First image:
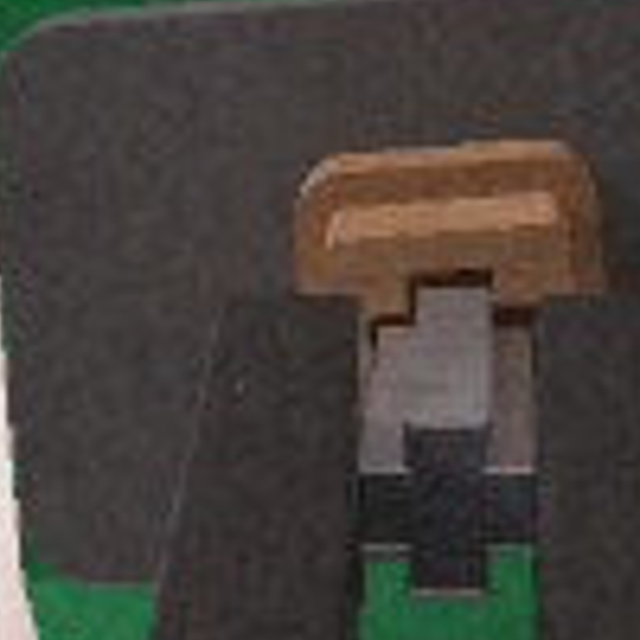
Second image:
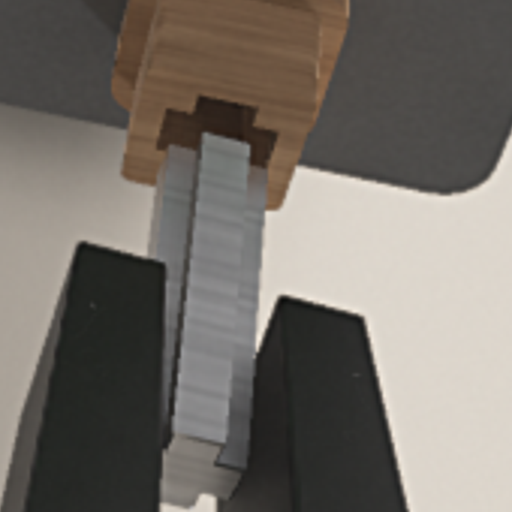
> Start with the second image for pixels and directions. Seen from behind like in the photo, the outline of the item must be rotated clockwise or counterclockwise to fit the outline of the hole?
counterclockwise
